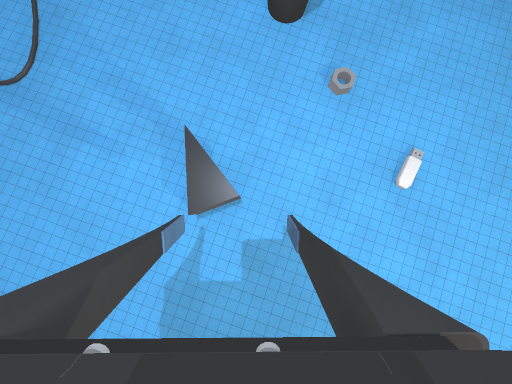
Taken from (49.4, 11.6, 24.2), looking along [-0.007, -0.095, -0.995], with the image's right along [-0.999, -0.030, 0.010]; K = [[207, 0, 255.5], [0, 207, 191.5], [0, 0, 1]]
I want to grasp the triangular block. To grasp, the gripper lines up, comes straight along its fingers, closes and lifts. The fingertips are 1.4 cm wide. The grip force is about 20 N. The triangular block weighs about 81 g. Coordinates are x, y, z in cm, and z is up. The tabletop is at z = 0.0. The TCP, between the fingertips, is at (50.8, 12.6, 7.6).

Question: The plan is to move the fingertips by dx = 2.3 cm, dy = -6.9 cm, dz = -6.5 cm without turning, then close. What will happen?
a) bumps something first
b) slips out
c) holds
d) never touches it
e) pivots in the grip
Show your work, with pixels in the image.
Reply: Open fingertips: (187, 157) and (259, 157)
Their height above the table: 1.1 cm
Way in: clear.
The fingers overlap it by 3.0 cm from their tips.
Width at the pads: 2.5 cm
Once gripped, the pads press on it about 15° from head-on.
Weight: about 81 g
Center of mass: (207, 180)
The pads can hold that.
Answer: c
